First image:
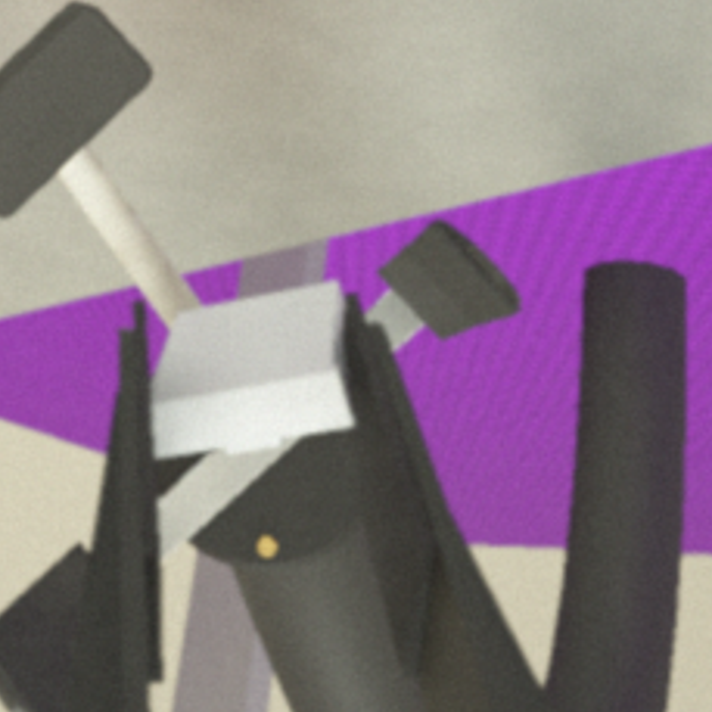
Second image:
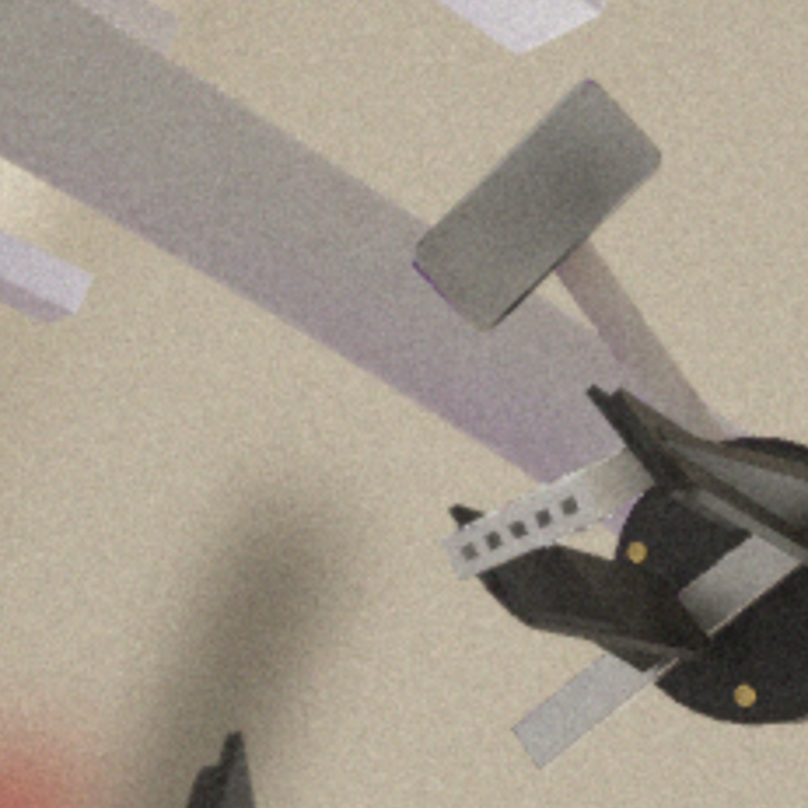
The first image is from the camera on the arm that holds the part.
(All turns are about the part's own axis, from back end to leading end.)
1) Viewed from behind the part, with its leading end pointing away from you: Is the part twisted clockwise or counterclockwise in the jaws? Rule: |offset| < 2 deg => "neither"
counterclockwise
